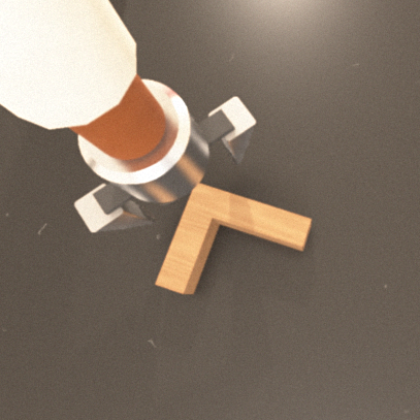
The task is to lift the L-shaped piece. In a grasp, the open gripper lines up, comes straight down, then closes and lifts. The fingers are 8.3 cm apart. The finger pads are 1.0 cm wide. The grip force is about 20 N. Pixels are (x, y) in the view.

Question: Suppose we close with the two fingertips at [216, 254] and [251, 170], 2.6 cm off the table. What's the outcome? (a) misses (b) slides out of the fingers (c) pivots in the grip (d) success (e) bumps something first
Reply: d
